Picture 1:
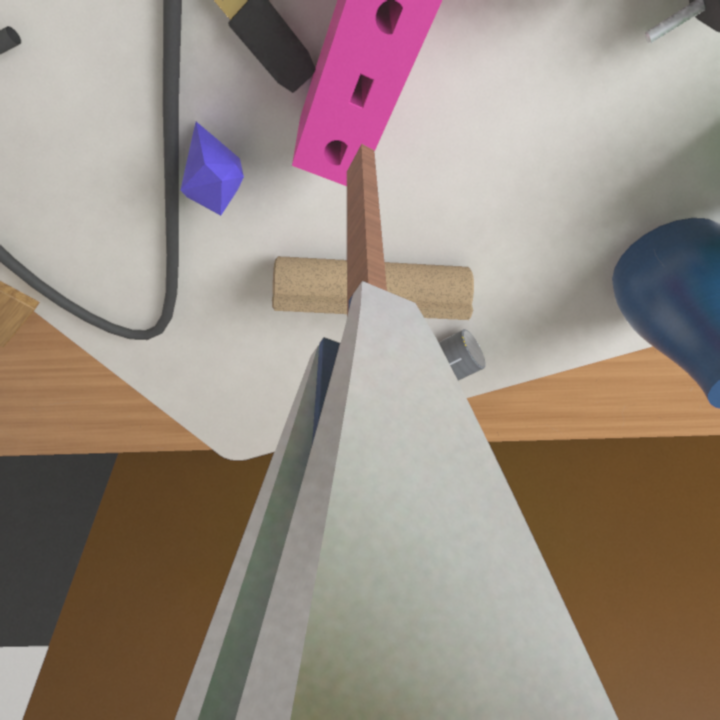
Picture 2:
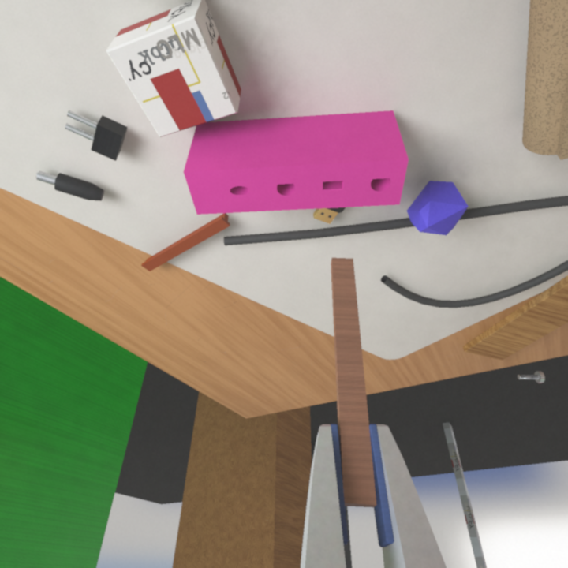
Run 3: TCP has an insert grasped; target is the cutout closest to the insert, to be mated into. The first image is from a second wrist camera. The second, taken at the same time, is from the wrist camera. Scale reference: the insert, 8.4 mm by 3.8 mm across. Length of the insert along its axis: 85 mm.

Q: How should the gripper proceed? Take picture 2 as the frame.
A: Turn the insert 5° counterclockwise, as seen from its back end. Shift the insert 0.6 mm to the near side. Then push it straight in.

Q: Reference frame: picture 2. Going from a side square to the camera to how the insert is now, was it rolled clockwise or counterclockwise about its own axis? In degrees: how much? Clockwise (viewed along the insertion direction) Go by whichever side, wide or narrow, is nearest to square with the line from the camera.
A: Clockwise, 10°
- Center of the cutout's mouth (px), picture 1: [361, 91]
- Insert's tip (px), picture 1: [360, 161]
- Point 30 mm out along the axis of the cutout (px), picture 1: [362, 132]
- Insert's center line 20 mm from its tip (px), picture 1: [362, 199]
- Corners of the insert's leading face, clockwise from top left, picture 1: [361, 143], [374, 150], [359, 177], [346, 171]
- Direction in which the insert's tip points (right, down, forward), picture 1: [-0.02, -0.73, 0.69]
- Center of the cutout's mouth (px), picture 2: [332, 185]
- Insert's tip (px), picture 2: [341, 261]
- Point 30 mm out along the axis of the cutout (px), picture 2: [337, 230]
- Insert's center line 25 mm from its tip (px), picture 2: [345, 313]
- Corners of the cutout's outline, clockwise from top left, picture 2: [323, 182], [343, 181], [342, 189], [323, 190]
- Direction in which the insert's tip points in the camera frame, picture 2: [0.04, -0.78, 0.62]
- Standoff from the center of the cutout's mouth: 46.8 mm
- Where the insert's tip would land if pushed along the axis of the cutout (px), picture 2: [333, 186]
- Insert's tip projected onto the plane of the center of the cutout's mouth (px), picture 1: [359, 92]
